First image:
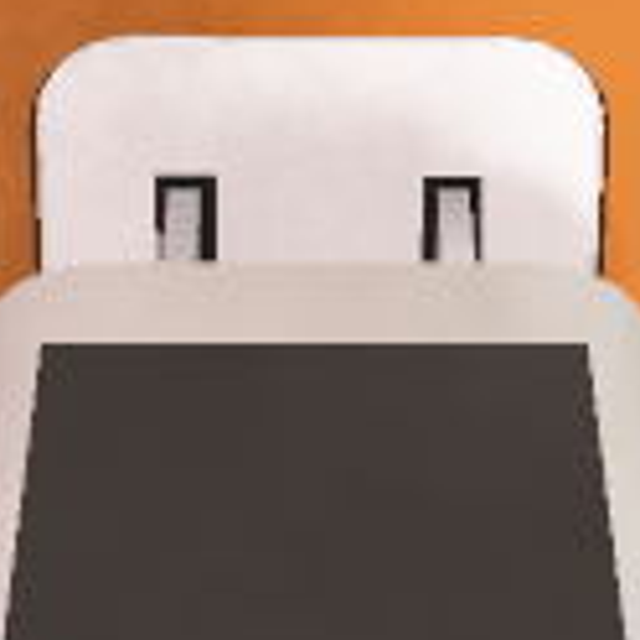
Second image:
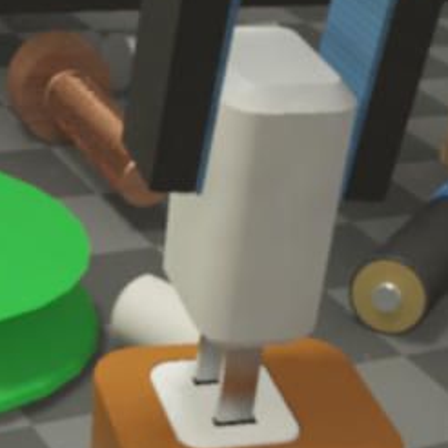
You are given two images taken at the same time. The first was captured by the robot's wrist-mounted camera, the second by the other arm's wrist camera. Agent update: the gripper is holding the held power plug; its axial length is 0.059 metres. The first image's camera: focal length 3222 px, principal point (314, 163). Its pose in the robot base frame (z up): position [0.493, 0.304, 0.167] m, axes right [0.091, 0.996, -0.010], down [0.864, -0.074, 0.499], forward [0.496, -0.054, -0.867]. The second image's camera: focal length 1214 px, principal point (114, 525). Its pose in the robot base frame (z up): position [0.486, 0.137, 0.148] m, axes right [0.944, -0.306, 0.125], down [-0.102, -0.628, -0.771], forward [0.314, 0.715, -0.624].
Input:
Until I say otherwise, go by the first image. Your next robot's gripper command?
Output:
It's lined up and straight, so push it straight in.
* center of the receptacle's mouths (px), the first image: (319, 247)
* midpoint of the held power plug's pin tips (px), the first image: (318, 245)
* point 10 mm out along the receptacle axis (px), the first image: (317, 350)
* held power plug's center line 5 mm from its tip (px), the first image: (318, 295)
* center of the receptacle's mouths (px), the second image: (223, 399)
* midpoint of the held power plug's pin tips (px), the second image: (222, 399)
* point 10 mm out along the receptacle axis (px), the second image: (230, 350)
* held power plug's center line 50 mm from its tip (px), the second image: (261, 115)
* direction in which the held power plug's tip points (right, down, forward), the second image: [-0.06, 0.77, 0.64]
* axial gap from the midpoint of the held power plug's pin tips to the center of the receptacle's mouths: 0.2 mm
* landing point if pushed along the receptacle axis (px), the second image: (222, 400)
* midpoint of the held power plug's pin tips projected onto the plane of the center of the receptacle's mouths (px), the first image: (318, 243)
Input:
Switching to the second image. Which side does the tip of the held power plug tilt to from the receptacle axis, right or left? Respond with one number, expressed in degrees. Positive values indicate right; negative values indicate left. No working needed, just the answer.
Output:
0
